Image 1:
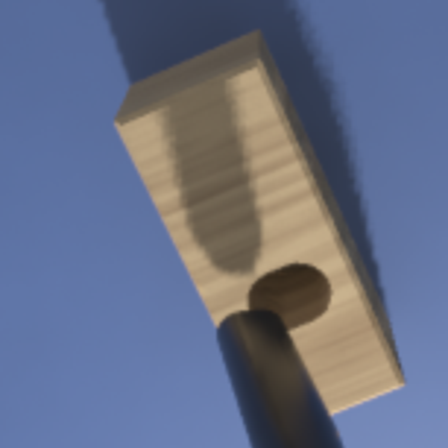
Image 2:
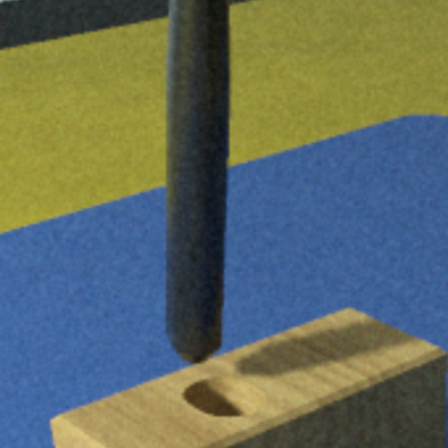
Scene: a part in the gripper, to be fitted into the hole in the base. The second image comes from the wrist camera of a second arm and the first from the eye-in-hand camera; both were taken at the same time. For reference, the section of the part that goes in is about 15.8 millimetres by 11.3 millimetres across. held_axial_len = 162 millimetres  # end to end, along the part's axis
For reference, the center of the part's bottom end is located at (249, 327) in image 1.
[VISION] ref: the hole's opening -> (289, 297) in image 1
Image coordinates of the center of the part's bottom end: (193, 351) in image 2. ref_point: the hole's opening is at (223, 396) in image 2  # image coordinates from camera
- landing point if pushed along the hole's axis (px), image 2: (196, 381)

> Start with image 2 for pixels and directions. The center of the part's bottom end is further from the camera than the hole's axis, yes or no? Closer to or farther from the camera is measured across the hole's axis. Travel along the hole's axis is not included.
yes

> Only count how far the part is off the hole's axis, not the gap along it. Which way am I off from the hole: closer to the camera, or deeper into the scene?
Deeper into the scene.
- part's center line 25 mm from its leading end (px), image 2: (195, 250)
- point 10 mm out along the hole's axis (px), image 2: (220, 355)
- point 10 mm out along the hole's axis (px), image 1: (290, 315)

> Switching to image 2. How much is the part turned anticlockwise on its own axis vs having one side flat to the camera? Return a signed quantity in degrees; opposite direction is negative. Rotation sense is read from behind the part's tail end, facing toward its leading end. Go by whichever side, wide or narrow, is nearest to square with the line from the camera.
13
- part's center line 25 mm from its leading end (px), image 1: (265, 368)

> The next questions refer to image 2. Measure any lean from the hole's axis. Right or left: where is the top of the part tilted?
right

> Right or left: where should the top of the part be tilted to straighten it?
left
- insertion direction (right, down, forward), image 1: [-0.03, -0.32, 0.95]
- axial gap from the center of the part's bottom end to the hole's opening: 7.3 mm

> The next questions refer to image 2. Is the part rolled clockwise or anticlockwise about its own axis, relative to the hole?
clockwise

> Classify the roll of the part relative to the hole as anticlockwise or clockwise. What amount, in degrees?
23° clockwise
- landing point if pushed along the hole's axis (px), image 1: (249, 314)

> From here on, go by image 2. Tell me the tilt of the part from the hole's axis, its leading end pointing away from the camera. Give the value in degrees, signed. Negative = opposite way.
8

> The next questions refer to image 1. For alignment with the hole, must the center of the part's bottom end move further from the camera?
no

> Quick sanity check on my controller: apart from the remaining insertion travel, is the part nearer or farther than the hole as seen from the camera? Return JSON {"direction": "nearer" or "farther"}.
{"direction": "farther"}
